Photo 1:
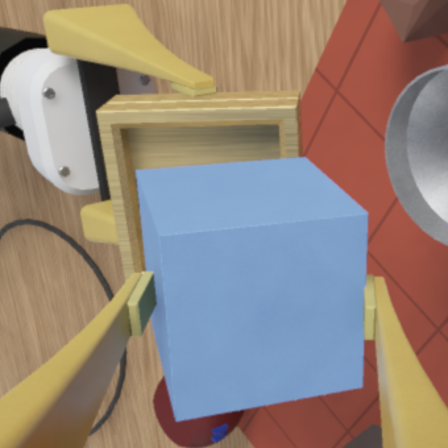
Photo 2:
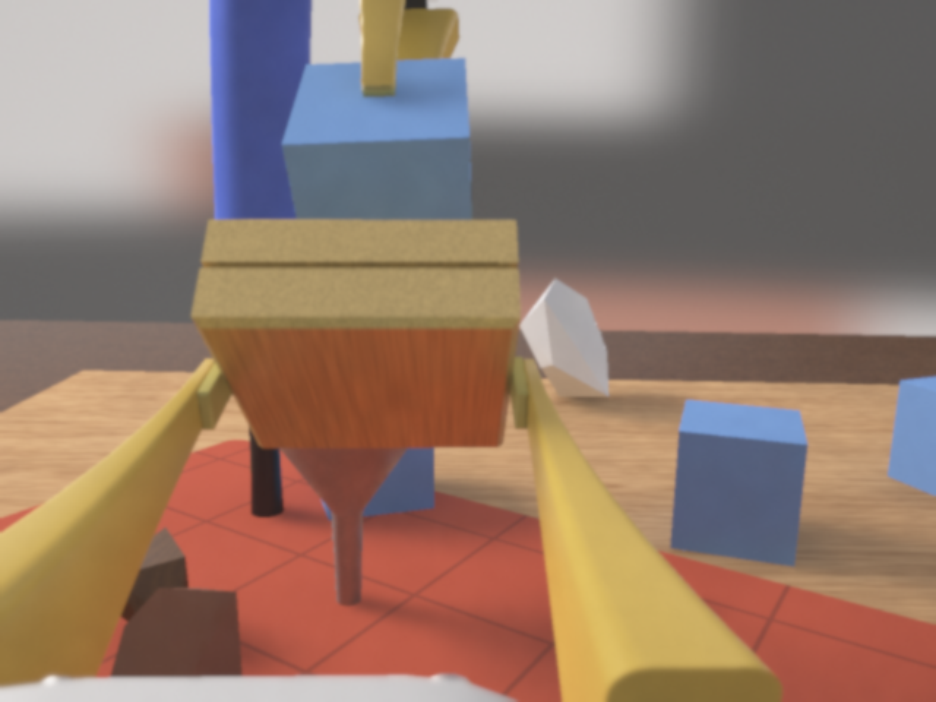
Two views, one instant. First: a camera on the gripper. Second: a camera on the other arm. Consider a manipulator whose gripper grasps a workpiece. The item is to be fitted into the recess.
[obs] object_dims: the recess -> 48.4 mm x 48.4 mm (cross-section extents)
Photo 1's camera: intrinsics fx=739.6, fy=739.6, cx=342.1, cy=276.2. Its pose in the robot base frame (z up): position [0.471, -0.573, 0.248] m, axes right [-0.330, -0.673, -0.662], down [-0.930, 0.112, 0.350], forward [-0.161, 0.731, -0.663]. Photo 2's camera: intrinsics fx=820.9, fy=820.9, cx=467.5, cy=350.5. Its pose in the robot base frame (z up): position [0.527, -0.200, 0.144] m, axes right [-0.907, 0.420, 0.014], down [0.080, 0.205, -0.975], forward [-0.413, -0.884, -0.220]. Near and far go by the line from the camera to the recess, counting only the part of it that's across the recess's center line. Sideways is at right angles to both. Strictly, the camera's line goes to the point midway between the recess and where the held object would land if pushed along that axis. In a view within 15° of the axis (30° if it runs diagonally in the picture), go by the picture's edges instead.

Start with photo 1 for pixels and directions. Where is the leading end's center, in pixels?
[227, 242]
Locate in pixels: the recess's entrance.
[206, 203]
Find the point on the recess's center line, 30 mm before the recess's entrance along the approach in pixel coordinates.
[189, 240]
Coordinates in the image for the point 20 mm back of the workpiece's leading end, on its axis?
[243, 270]
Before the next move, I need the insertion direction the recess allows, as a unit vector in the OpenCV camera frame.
[-0.01, -0.44, 0.90]
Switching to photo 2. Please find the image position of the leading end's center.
[384, 221]
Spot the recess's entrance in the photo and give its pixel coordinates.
[375, 301]
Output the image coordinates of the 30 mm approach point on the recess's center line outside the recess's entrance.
[381, 198]
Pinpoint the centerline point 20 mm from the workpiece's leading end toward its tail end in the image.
[388, 181]
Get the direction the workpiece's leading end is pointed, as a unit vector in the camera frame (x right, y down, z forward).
[0.02, 0.66, -0.75]
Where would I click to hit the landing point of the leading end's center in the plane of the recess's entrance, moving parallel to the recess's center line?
[379, 325]
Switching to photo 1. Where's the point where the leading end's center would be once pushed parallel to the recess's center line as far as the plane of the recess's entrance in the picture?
[240, 203]
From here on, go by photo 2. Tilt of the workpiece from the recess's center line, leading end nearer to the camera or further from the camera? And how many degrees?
19° nearer
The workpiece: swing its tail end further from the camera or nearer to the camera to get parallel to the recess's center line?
Nearer
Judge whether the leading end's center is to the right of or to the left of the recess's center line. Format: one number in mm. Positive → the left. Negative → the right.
-1
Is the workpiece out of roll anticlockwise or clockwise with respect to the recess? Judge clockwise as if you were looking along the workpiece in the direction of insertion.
Clockwise
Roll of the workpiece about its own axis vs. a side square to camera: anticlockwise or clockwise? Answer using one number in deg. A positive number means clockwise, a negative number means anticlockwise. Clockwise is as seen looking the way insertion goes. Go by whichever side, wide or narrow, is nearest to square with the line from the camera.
+10
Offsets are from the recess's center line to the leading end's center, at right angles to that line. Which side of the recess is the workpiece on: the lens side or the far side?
the far side
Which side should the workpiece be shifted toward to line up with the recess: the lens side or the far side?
the lens side
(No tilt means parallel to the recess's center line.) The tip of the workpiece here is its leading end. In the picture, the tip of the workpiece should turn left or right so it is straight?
right
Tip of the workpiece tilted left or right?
Left
